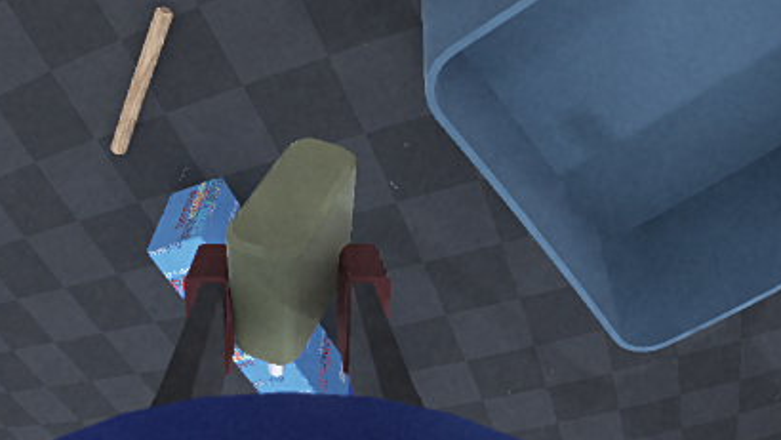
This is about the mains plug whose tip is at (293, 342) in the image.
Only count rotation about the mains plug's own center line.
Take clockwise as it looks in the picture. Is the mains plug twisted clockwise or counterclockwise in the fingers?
Clockwise
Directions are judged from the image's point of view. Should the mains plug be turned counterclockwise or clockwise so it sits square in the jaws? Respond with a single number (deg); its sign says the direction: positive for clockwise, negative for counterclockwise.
-25
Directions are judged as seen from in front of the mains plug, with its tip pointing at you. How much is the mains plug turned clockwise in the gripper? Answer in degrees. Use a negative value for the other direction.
-25
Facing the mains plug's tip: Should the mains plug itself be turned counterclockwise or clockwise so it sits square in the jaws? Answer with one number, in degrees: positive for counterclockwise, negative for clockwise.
-25
